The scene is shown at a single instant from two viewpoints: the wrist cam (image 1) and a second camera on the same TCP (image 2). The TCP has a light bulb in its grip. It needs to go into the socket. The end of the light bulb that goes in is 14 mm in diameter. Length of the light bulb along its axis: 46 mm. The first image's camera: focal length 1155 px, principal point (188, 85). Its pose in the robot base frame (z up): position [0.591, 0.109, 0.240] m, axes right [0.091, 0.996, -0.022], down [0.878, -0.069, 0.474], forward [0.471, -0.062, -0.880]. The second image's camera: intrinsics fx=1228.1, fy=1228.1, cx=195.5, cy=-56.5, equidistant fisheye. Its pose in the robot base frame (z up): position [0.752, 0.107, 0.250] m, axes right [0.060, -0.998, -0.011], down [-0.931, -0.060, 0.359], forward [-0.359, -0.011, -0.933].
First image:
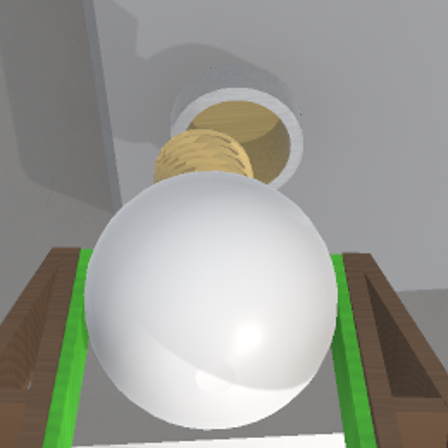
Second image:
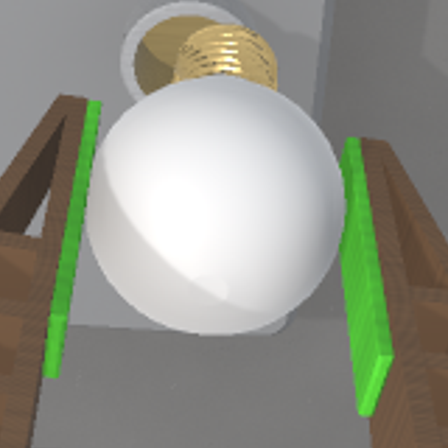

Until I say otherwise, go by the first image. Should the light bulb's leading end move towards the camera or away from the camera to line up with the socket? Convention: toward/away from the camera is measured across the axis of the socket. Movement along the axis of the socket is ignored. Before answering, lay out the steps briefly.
The first image: leading end at (202, 169), socket at (236, 147)
The second image: leading end at (226, 65), socket at (189, 65)
Let g be the gap along the axis, d the offset away from the first image's camera, and s the offset to the right in the first image
s ≈ -4.8 mm
In the first image it looks 3.0 mm out along the axis: 0.52 g + 0.85 d + 0.02 s = 3.0
In the second image it looks -0.2 mm out along the axis: 0.45 g - 0.89 d - 0.09 s = -0.2
Solving: g = 2.6 mm, d = 2.0 mm
So: towards

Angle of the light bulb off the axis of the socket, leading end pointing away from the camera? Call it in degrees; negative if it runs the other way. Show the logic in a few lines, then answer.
If it were straight, the light bulb would be seen about 33° from end-on
It's seen about 28° from end-on
Its rear end leans 33 - 28 = 5° towards the camera, so its leading end points away from the camera
So: 5

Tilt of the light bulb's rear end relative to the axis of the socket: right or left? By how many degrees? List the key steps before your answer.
Leading end at (202, 169)
30 mm back along its center line: (210, 290)
If it were straight, that would be at (200, 306)
The difference has a component of 10.3 px right
At about 8.48 px/mm, that's 10.3 / 8.48 = 1.2 mm
Its rear end leans asin(1.2 / 30) = 2° that way, so its leading end points left
So: right, 2°
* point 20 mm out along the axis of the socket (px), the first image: (239, 229)
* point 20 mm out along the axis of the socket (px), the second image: (186, 138)
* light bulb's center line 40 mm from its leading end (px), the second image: (211, 253)
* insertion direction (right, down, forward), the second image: [0.01, -0.36, 0.93]
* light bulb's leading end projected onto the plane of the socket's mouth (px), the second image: (226, 56)
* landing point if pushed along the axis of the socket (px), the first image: (202, 159)

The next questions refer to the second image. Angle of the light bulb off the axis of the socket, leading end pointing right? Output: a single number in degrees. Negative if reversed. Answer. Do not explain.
3
